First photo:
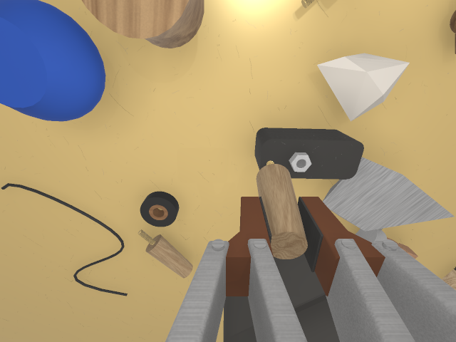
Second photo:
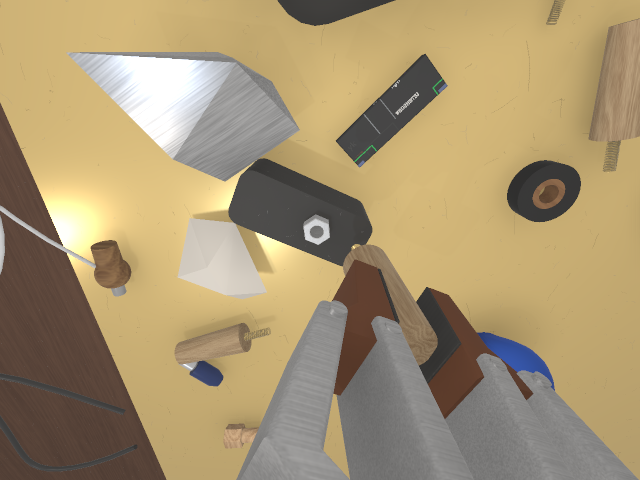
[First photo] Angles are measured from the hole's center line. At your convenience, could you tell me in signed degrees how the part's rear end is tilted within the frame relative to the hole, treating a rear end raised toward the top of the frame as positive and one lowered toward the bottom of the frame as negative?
-5°
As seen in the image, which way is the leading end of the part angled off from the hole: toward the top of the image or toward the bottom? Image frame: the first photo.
top
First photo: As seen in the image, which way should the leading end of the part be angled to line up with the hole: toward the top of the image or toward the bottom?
bottom
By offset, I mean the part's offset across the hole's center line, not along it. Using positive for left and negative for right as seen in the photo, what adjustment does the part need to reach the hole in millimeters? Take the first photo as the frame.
-24 mm
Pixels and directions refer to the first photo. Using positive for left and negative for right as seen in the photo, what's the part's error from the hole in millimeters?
+24 mm
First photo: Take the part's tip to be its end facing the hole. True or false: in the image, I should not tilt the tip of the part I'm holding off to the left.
False
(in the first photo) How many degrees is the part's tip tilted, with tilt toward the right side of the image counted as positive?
5°
